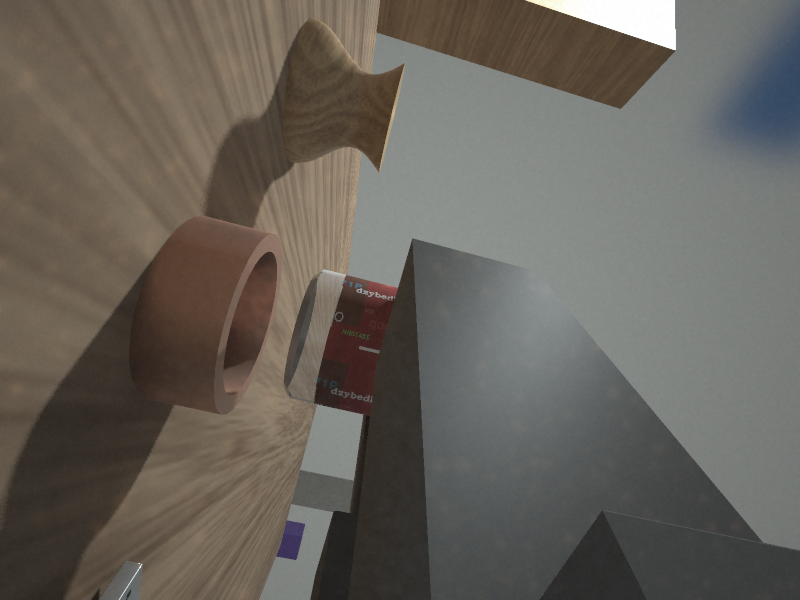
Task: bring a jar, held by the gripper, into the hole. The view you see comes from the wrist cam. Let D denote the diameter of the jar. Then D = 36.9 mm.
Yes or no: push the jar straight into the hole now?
No. Shift the jar 1.3 mm nearer to the camera. Then slide it straight in.
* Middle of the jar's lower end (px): [301, 331]
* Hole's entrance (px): [253, 322]
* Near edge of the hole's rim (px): [233, 317]
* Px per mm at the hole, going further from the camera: 0.9
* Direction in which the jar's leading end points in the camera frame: [-0.97, -0.24, -0.10]
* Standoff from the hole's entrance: 13.0 mm
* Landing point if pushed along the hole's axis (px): [255, 320]
